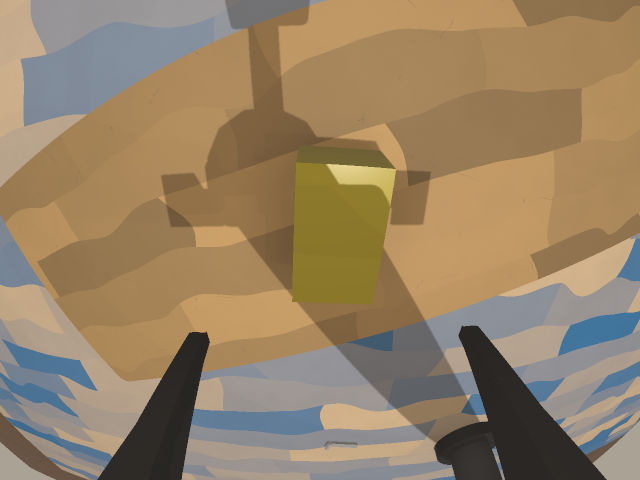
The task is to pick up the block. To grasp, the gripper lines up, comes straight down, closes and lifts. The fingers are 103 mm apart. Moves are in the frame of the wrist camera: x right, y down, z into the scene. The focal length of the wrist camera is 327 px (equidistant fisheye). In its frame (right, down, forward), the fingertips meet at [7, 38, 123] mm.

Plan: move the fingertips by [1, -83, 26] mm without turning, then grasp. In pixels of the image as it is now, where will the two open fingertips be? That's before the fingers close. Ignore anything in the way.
[228, 147] and [439, 149]

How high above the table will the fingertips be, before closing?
20 mm

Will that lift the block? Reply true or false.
false

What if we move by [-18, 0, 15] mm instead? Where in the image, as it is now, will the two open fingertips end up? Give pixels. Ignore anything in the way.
[182, 325] and [409, 324]

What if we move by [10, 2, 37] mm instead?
[251, 320] and [448, 314]
